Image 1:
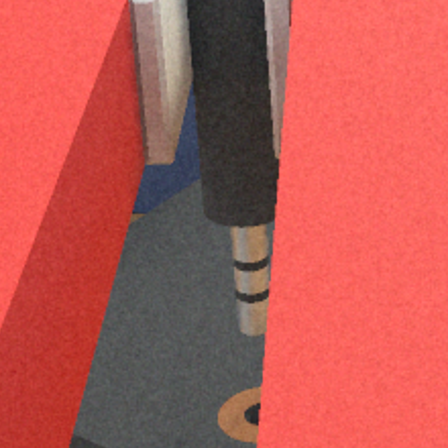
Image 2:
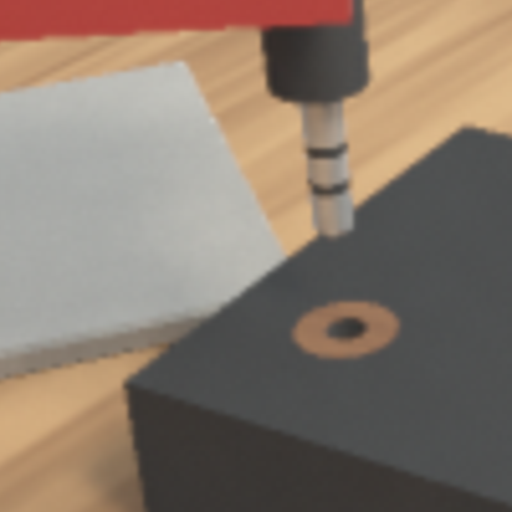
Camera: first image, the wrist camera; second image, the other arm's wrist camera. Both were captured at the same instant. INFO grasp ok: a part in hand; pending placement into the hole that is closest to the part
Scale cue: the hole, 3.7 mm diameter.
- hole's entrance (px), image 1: (262,414)
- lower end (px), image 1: (255,329)
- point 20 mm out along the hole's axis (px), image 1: (249,241)
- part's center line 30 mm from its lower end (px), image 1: (236,53)
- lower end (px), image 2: (334,229)
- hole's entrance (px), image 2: (346,329)
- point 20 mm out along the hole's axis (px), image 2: (324,125)
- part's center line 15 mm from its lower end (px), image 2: (317,71)
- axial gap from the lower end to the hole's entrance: 10.1 mm
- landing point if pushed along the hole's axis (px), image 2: (345,329)
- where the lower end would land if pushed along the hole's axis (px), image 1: (262,414)
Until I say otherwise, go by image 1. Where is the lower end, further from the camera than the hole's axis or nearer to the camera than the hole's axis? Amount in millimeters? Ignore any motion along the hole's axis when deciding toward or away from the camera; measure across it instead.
nearer, 0.1 mm
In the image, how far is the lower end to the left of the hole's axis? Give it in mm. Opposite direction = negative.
0.0
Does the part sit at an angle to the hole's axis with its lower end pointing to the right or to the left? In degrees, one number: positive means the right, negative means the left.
-0.2
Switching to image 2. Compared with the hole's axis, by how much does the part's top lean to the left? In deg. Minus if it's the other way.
0.0
